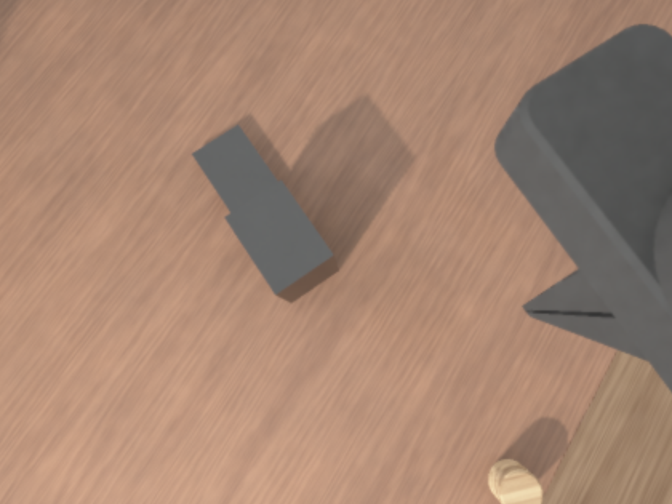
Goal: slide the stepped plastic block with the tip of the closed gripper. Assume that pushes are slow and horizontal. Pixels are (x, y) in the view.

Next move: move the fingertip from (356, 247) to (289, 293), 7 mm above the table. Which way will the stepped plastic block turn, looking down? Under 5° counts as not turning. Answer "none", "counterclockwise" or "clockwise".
clockwise
